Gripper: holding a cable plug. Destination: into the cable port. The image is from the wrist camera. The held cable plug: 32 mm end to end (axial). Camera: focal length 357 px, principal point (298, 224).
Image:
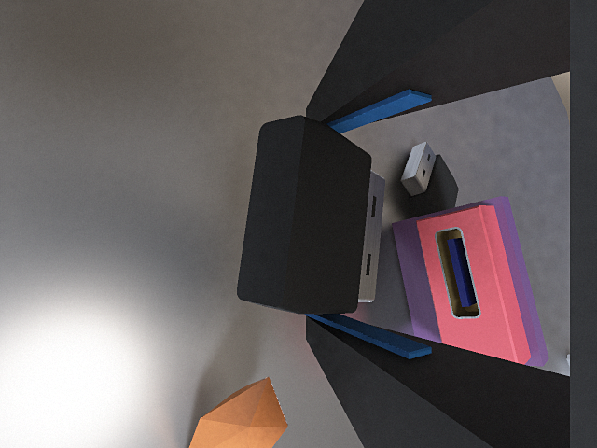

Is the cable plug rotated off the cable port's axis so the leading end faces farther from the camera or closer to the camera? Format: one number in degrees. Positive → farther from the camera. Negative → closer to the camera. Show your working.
Leading end at (365, 237)
30 mm back along its center line: (276, 210)
If it were straight, that would be at (260, 246)
The difference has a component of 18.2 px closer to the camera
At about 4.03 px/mm, that's 18.2 / 4.03 = 4.5 mm
Its back end leans asin(4.5 / 30) = 9° that way, so its leading end points farther from the camera
So: 9

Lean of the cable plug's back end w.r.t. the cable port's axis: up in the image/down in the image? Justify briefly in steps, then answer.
Leading end at (365, 237)
30 mm back along its center line: (276, 210)
If it were straight, that would be at (260, 246)
The difference has a component of 30.2 px up in the image
At about 6.01 px/mm, that's 30.2 / 6.01 = 5.0 mm
Its back end leans asin(5.0 / 30) = 10° that way, so its leading end points down in the image
So: up

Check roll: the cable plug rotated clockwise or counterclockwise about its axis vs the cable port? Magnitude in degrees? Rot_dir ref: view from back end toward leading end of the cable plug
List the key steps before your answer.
Across its leading end, its midline runs from (359, 300) to (370, 178)
Matched to the cable port, that would run from (371, 300) to (359, 180)
So it's rolled about 12° clockwise
So: 12° clockwise
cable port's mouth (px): (456, 272)
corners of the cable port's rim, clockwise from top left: (435, 232), (459, 227), (480, 316), (454, 317)
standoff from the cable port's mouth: 51.5 mm
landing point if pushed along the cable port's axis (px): (456, 230)
